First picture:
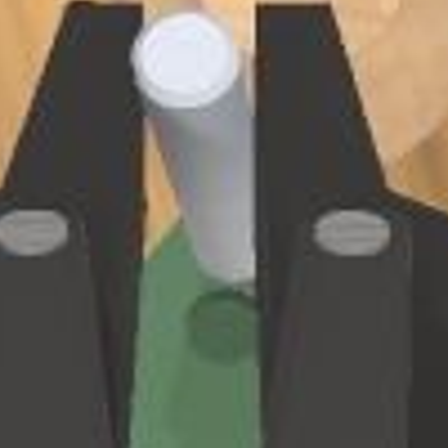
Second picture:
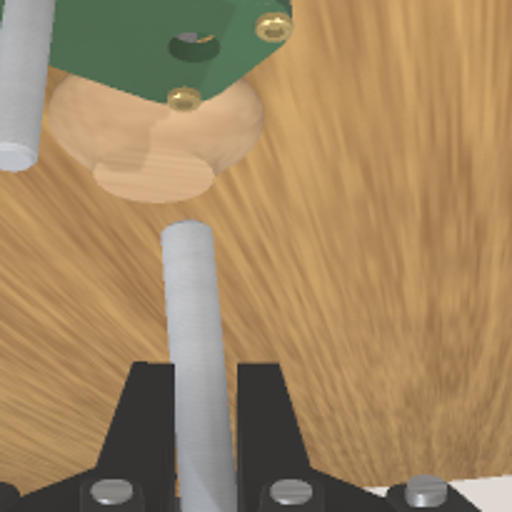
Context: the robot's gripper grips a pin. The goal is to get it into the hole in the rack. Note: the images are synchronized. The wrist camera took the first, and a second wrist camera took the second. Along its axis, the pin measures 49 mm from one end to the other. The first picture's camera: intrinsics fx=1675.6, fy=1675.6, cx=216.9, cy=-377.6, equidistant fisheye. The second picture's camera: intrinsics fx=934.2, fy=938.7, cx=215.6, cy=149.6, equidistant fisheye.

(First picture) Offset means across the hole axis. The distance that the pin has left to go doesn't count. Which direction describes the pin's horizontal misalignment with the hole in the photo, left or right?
Right

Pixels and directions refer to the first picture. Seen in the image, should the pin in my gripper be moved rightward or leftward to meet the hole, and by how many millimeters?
Leftward, 0.9 mm

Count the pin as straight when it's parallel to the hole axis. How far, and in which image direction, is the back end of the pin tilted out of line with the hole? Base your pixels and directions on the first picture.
5° to the left

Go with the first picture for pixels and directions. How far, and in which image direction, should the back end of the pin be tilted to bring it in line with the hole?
5° to the right

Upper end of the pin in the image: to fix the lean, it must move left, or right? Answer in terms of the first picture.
right
